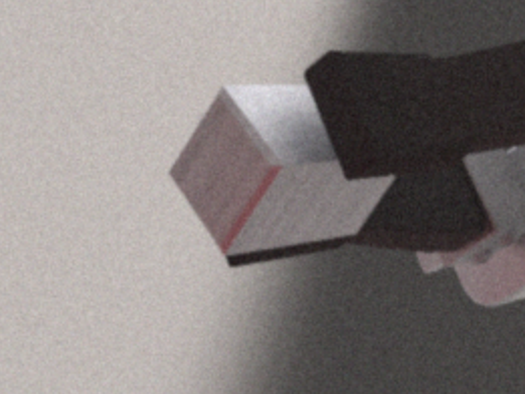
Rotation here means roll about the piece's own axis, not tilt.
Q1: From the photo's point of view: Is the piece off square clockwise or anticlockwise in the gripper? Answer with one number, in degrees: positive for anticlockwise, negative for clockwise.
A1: 19
